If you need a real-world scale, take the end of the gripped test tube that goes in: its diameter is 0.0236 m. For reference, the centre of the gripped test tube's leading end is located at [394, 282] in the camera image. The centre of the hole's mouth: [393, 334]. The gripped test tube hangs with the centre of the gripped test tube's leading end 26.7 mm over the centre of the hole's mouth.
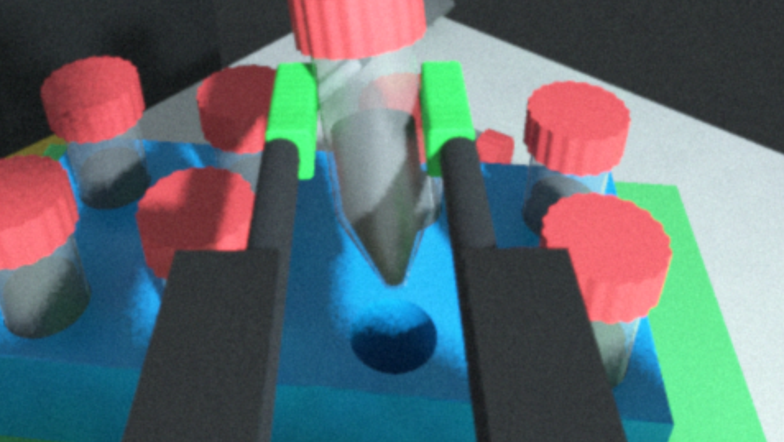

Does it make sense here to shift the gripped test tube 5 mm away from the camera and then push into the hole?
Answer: No. Tilt the gripped test tube's tail end 7° right and 14° towards the camera, pivoting on its bottom. Then make that move, and slide it straight in.
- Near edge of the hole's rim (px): [392, 374]
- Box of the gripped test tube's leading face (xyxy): [383, 275, 406, 289]
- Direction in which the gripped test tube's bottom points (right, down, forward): [0.13, 0.95, 0.30]
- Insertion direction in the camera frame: [0.02, 0.85, 0.52]
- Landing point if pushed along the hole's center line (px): [394, 350]
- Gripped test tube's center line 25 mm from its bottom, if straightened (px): [395, 209]
